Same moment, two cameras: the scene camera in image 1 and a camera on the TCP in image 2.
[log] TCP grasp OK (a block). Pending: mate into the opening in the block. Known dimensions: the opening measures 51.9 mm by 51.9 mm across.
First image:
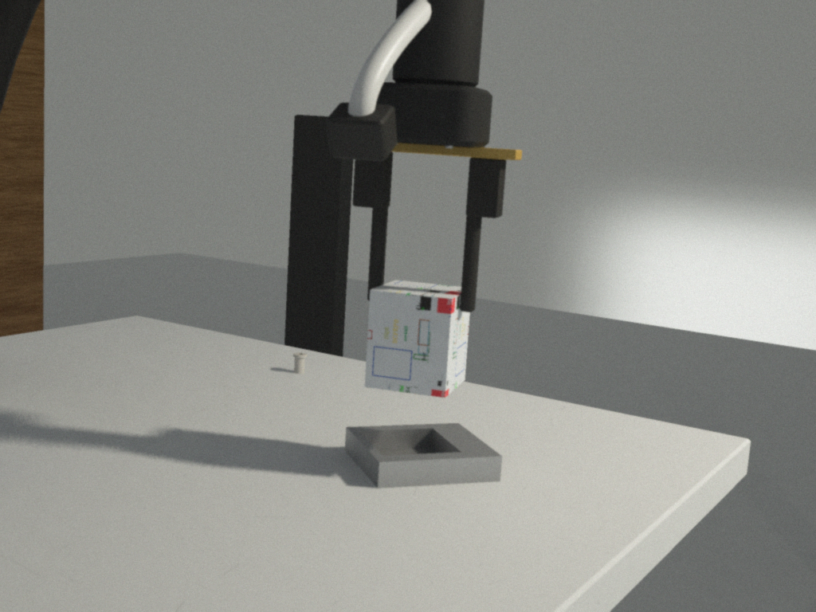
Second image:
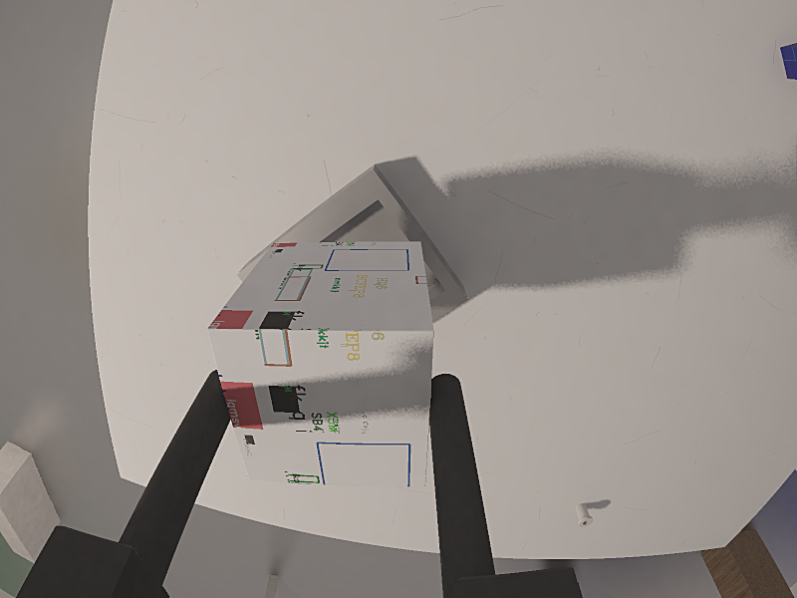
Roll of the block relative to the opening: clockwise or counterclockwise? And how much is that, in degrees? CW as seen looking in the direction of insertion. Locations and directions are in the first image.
Clockwise, 35.6°
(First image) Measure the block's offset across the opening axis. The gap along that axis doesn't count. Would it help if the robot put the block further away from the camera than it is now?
Yes
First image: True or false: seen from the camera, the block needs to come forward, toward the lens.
False
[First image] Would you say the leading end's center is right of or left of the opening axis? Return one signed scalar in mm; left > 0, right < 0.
-2
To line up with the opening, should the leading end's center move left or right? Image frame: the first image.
Left
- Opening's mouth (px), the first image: [408, 441]
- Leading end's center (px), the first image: [415, 383]
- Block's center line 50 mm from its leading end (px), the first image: [421, 305]
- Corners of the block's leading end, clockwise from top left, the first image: [364, 387], [389, 370], [464, 380], [445, 398]
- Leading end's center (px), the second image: [349, 308]
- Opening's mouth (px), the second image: [366, 278]
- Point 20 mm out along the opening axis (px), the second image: [362, 297]
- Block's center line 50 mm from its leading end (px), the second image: [330, 393]
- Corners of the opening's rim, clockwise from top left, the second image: [286, 266], [378, 199], [445, 290], [356, 346]
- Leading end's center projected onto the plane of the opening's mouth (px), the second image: [358, 268]
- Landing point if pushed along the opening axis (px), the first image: [412, 444]
